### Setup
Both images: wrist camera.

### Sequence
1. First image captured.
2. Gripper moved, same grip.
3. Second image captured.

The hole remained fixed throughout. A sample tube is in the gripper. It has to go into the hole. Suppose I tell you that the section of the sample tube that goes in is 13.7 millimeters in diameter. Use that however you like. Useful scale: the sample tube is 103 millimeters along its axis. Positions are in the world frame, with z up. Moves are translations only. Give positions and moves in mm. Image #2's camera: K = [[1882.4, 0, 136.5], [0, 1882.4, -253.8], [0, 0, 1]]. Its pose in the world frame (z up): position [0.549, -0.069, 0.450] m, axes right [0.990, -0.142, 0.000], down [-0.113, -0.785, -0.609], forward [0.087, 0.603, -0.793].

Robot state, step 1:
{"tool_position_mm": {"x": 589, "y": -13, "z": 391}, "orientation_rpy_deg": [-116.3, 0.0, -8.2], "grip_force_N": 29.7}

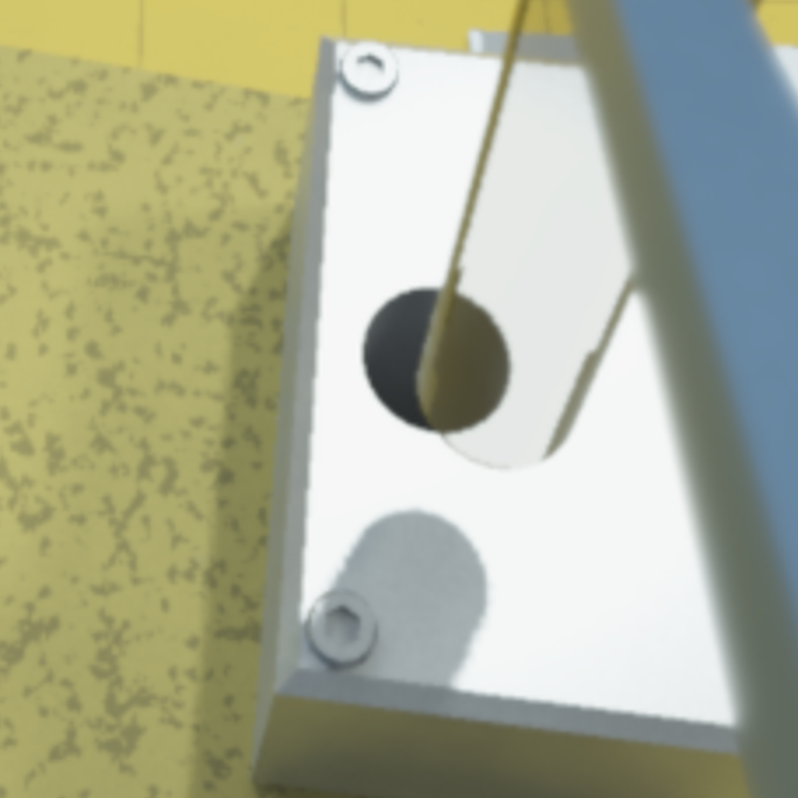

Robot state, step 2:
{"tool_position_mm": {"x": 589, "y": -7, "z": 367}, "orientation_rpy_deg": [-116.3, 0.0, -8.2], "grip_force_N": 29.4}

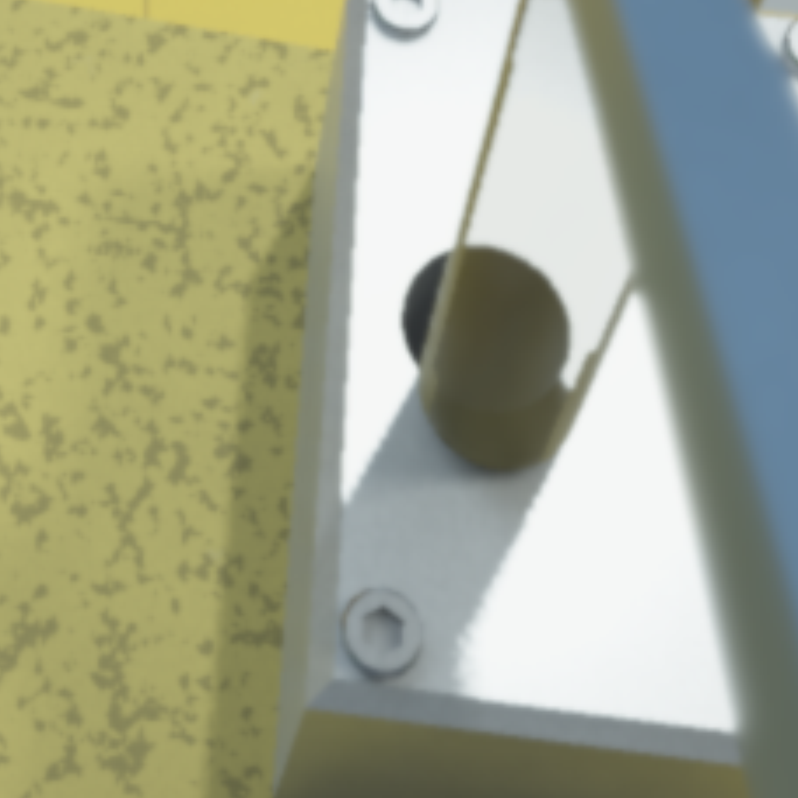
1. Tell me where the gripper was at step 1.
{"x": 589, "y": -13, "z": 391}

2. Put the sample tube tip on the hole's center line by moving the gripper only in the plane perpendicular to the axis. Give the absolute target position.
{"x": 590, "y": -1, "z": 367}
